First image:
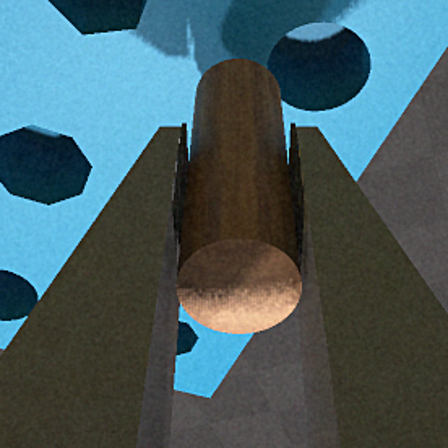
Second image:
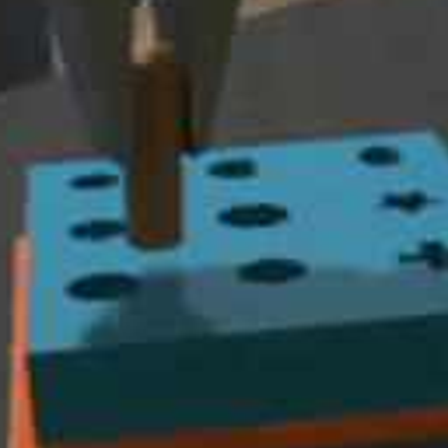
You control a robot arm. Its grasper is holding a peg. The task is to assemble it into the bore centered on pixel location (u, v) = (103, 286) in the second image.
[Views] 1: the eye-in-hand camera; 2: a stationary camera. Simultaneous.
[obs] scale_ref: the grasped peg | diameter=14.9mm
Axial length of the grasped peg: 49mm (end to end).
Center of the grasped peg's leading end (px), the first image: (238, 97)
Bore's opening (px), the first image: (318, 68)
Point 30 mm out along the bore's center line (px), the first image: (336, 174)
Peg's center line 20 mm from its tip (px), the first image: (238, 158)
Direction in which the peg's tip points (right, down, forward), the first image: [0.00, -0.52, 0.85]
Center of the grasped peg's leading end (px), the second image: (154, 238)
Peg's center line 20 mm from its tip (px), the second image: (152, 164)
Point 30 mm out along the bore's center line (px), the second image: (92, 171)
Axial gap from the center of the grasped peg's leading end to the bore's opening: 9.2 mm
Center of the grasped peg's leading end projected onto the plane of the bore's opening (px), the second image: (157, 273)
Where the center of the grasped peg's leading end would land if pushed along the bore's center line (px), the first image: (237, 69)
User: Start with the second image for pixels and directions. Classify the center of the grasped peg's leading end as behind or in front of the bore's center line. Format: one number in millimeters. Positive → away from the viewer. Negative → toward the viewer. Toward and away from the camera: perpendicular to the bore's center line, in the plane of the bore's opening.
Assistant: 6.0
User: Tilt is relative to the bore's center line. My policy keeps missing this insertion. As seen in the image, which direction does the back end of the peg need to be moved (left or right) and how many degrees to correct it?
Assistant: Left, 3 degrees
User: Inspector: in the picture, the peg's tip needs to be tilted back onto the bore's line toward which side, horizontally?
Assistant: Right
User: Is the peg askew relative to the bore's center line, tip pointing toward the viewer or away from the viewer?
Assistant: Away
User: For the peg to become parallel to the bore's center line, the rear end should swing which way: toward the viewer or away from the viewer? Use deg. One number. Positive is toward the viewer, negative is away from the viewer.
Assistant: -6
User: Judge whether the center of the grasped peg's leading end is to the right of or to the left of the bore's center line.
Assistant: Right
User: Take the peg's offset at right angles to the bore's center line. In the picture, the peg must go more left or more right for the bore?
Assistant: More left
